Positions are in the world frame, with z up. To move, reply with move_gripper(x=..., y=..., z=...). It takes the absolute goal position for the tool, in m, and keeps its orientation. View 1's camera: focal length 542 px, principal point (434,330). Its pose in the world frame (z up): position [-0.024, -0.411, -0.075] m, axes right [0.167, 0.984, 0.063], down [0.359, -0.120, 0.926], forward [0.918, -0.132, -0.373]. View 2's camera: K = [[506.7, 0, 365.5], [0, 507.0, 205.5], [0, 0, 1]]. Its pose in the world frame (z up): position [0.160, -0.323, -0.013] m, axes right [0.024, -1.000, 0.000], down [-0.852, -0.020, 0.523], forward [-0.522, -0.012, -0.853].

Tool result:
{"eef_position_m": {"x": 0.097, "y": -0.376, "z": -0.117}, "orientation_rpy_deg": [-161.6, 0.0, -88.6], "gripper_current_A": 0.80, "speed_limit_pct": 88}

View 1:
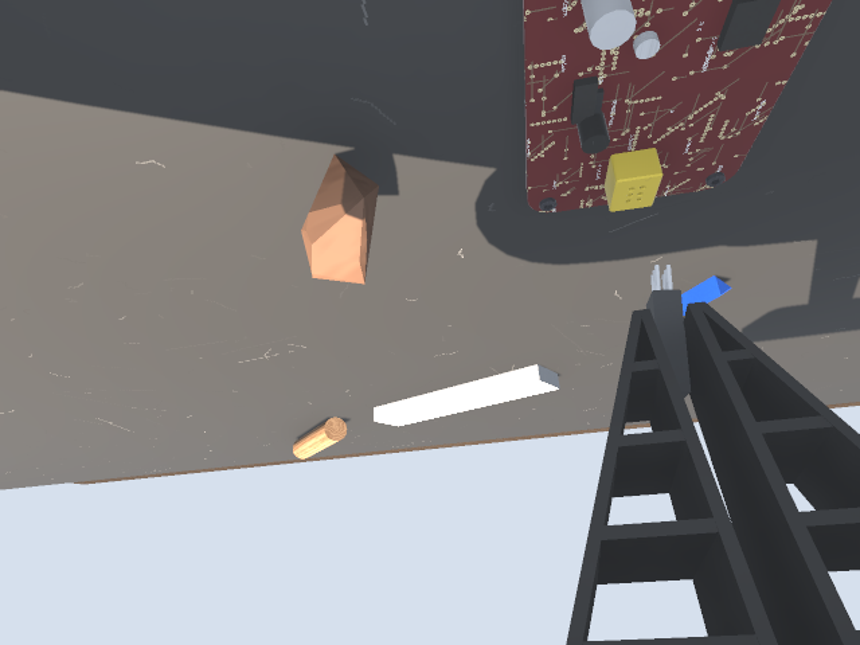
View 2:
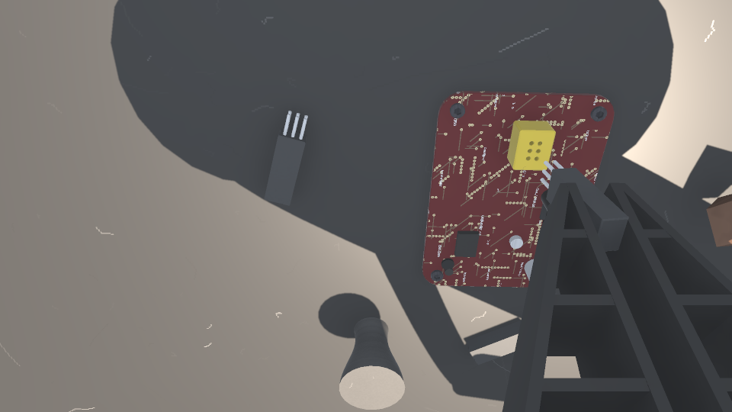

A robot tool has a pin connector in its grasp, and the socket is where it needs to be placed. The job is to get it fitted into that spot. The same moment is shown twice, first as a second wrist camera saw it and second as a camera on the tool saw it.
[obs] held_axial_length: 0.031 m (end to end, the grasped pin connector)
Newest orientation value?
[-161.6, 0.0, -88.6]

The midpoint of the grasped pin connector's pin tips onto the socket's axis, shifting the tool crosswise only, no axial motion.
move_gripper(x=0.093, y=-0.379, z=-0.117)

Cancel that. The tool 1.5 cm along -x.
move_gripper(x=0.082, y=-0.376, z=-0.117)
